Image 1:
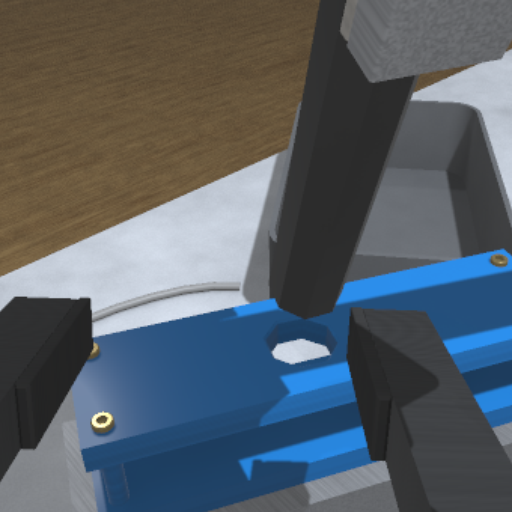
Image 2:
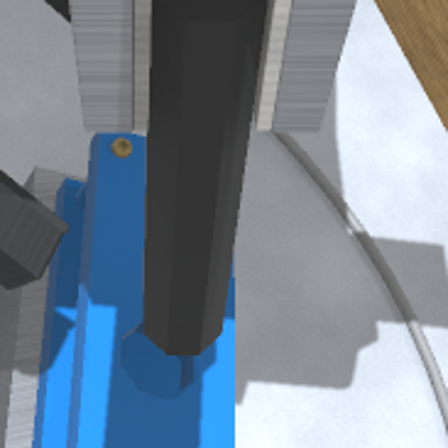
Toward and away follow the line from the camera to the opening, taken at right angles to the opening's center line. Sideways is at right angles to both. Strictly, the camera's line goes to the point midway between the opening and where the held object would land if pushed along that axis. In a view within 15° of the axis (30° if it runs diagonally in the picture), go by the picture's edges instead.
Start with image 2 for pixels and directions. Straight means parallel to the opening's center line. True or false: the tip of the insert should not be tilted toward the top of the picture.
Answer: False

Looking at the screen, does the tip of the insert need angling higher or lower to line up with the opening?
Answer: Higher

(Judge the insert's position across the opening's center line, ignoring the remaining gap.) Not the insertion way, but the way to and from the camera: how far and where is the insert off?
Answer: 1.3 mm too close to the camera

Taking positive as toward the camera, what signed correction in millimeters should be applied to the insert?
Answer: -1.3 mm

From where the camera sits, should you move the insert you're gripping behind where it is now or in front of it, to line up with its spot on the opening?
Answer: Behind

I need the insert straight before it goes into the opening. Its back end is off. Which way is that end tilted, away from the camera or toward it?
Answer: Toward the camera.

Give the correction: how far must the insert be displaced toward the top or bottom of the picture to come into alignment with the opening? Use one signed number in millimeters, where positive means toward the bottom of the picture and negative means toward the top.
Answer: +2.4 mm

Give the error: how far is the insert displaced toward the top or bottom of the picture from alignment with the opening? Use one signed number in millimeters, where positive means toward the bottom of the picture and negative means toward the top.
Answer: -2.4 mm

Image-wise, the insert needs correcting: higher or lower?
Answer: Lower
